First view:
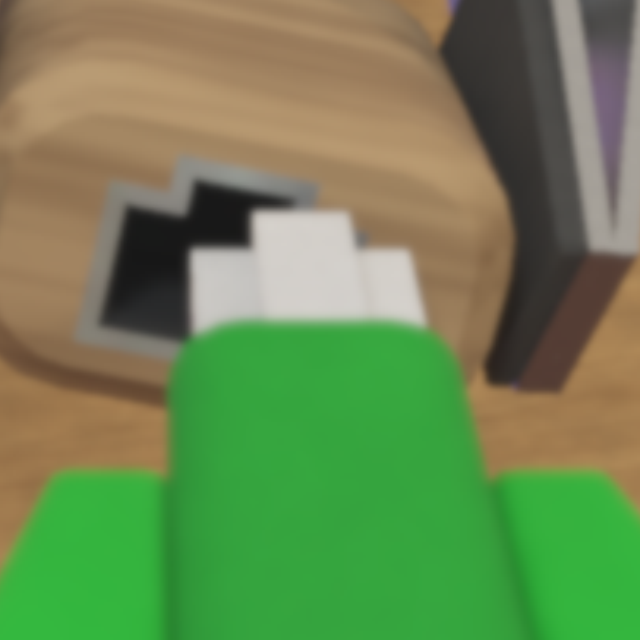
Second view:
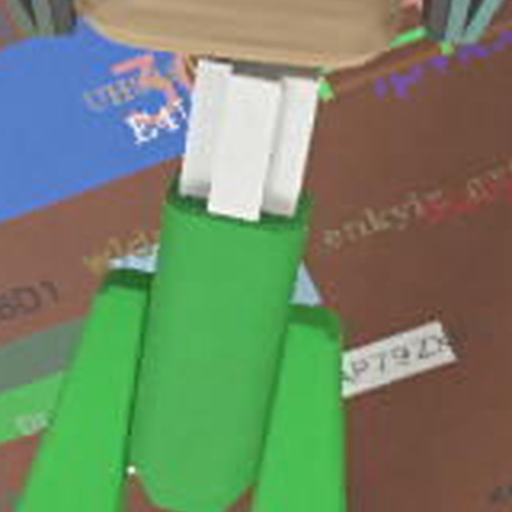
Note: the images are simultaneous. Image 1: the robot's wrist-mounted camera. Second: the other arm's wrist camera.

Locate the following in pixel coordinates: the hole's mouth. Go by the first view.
(220, 287)

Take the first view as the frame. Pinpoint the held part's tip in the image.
(298, 305)

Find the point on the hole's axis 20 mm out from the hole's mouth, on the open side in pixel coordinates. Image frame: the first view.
(239, 426)

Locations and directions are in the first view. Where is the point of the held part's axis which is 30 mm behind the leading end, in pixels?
(331, 562)

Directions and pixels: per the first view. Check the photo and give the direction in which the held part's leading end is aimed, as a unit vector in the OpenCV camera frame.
[0.00, -0.38, 0.92]

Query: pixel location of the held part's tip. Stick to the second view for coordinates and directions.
(263, 56)

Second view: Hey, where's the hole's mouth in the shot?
(224, 26)

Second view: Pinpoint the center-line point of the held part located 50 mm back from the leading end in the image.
(193, 466)

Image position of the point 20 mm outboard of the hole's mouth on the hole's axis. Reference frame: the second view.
(198, 212)

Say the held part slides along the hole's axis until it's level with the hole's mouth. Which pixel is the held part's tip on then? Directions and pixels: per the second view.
(267, 33)

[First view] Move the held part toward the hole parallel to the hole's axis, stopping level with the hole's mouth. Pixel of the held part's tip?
(295, 290)

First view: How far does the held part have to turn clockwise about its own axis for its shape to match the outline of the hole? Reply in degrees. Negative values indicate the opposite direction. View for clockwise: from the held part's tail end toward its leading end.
13

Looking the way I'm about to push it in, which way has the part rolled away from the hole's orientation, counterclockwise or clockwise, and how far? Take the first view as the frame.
Counterclockwise, 13°.

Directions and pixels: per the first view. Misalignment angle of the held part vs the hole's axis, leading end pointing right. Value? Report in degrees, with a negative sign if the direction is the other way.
2

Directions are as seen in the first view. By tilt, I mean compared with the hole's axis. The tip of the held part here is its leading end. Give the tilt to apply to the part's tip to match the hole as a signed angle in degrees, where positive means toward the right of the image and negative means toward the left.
-2°

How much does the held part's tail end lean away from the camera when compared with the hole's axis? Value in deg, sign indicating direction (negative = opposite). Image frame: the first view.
2

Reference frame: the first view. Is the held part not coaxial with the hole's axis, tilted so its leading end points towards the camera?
Yes

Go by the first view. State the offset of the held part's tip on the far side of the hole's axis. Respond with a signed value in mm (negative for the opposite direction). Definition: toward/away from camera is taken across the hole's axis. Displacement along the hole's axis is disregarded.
1

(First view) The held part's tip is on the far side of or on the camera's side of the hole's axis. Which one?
Far side

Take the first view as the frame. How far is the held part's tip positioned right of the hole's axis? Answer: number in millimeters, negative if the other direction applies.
4

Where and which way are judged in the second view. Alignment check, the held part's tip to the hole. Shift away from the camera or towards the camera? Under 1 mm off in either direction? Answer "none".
none

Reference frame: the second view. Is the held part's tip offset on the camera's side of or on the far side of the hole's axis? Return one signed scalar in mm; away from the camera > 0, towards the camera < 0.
0
